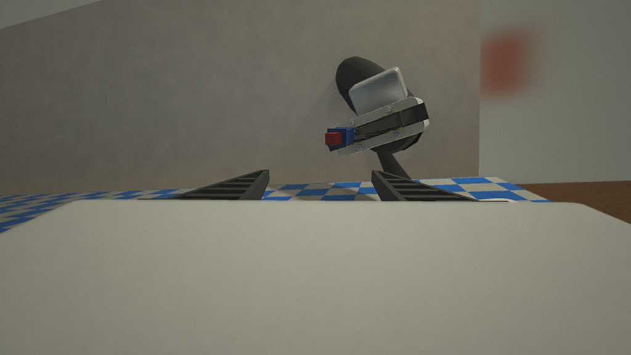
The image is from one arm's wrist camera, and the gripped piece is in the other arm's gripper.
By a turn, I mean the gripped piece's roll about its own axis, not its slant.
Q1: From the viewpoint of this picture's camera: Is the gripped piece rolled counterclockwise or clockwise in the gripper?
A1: clockwise
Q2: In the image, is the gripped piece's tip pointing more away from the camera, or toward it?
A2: toward
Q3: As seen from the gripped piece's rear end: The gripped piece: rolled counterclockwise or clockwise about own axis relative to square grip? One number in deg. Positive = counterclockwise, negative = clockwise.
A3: 19.8
